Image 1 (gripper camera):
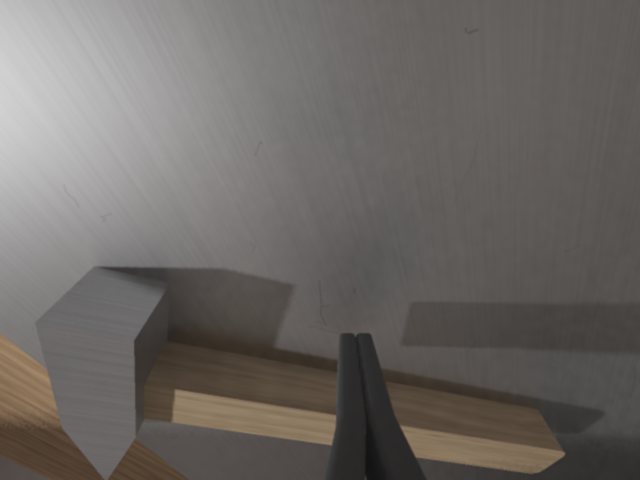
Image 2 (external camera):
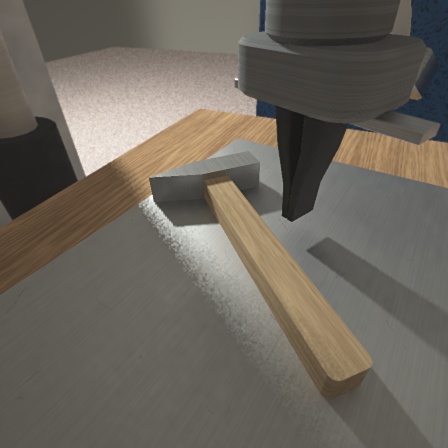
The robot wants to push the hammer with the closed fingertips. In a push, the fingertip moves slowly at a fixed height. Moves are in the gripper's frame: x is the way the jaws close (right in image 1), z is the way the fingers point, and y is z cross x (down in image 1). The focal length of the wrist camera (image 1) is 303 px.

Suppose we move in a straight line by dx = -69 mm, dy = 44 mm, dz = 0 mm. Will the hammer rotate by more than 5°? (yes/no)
yes
